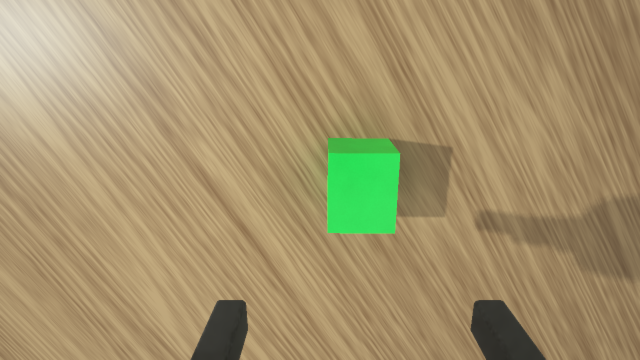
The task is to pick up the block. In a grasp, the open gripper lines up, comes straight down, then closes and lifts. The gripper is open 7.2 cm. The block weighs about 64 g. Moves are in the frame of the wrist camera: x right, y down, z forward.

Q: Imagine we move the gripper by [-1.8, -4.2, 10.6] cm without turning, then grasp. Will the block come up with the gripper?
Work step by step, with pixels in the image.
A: Open fingertips: [250, 182] and [371, 182]
Their height above the table: 1.9 cm
Way in: a finger hits the block at [377, 203].
Answer: No
